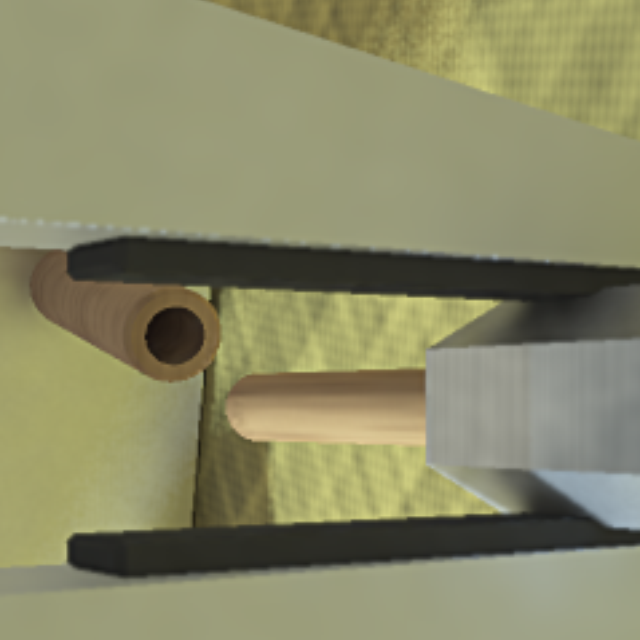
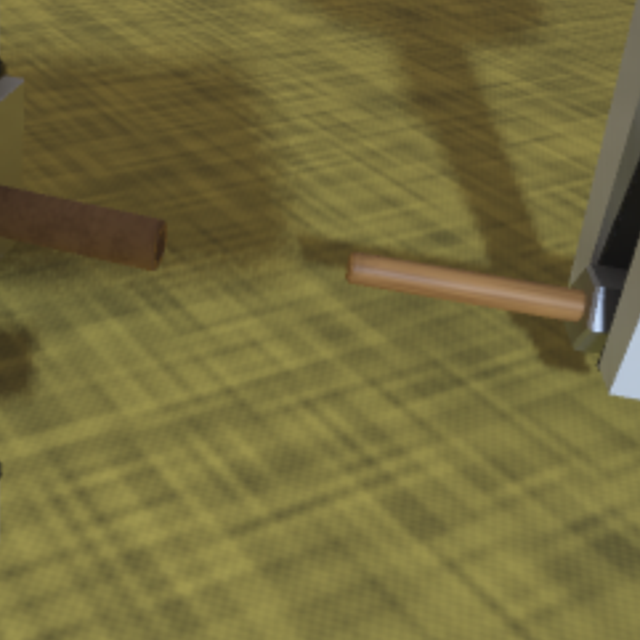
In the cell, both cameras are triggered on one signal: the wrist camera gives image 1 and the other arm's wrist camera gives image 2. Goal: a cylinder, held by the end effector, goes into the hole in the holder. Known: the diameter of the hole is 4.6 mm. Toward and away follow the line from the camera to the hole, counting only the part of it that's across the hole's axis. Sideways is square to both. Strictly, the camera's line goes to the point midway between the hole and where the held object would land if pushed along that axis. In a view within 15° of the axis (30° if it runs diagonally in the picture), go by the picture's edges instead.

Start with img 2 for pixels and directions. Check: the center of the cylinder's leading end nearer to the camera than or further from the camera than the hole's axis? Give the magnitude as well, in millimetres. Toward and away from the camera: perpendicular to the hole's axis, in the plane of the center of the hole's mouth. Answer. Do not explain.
Nearer, 2.1 mm
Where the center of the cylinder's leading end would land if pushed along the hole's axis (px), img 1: (130, 340)
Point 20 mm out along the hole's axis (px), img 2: (301, 277)
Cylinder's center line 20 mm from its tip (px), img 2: (501, 293)
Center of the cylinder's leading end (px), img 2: (348, 266)
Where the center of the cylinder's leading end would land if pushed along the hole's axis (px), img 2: (161, 226)
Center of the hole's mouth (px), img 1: (175, 335)
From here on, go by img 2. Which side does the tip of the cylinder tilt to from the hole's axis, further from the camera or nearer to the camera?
Nearer
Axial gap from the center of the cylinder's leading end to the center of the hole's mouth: 26.0 mm
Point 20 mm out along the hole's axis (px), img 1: (272, 383)
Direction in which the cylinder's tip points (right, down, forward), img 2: [-0.98, -0.17, 0.09]
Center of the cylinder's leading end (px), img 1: (255, 407)
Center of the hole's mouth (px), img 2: (160, 246)
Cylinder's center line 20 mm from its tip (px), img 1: (410, 407)
